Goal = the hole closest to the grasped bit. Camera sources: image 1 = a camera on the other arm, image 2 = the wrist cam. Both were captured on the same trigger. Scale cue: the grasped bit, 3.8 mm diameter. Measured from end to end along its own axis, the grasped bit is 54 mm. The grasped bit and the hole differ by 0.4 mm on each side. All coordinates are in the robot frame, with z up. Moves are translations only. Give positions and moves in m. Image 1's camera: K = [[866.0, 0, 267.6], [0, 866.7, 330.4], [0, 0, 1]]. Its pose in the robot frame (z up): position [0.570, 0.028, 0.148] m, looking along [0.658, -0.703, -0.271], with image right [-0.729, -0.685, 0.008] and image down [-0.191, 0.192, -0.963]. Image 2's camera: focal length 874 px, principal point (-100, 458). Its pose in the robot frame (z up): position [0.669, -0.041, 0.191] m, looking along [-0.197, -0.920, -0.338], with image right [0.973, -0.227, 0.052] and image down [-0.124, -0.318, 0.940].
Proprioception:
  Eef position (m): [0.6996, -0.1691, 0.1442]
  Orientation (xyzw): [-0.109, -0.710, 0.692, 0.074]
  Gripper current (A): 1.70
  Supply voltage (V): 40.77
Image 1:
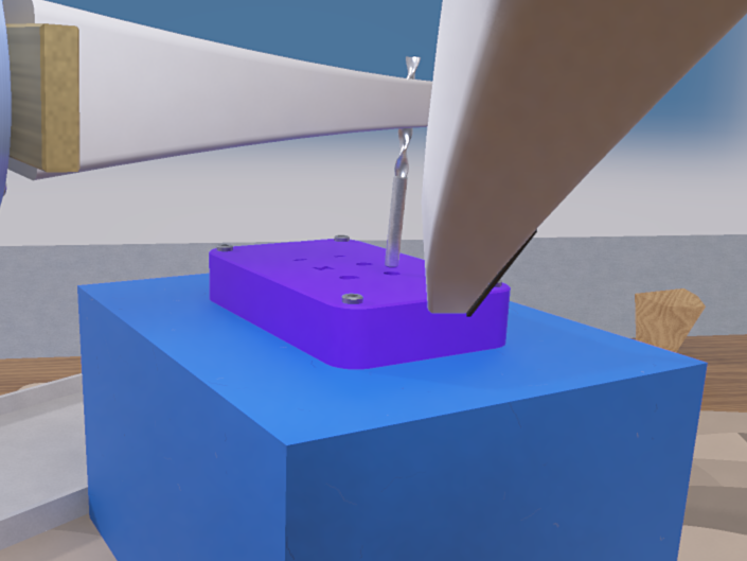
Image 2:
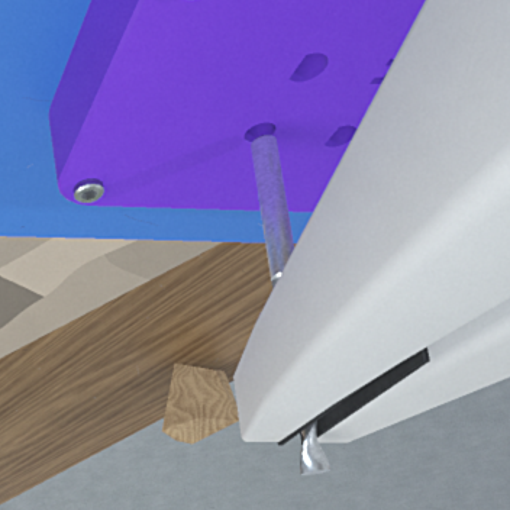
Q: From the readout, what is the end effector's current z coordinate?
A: 0.1442 m

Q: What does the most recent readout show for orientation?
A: [-0.109, -0.710, 0.692, 0.074]
